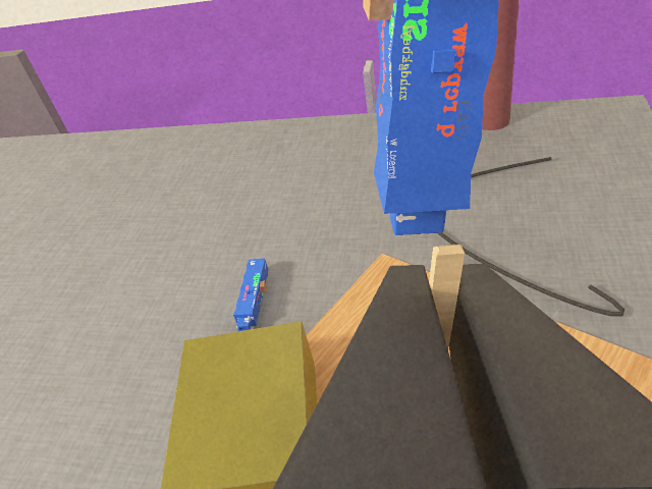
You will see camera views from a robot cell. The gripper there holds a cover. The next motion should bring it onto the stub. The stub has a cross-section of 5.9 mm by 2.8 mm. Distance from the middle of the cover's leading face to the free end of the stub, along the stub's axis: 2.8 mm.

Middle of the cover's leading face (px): [415, 224]
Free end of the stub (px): [449, 247]
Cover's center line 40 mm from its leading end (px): [433, 30]
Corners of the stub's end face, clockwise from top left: [437, 246], [459, 244], [460, 248], [439, 250]
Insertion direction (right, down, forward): [0.04, 0.79, 0.61]
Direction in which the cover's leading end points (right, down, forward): [0.04, 0.79, 0.61]
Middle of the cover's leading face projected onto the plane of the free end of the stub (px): [414, 235]
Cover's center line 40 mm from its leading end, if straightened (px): [433, 29]
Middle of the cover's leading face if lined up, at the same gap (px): [450, 236]
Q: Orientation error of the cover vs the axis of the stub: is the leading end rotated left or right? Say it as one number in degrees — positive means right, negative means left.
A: 0
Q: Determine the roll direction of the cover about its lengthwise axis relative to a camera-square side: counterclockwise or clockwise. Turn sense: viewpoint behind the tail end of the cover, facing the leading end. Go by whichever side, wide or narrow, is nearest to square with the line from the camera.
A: Counterclockwise
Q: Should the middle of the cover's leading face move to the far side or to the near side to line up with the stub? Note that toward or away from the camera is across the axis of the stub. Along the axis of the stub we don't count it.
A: Near side
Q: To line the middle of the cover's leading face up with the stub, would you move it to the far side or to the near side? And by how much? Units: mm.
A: Near side, 2.9 mm
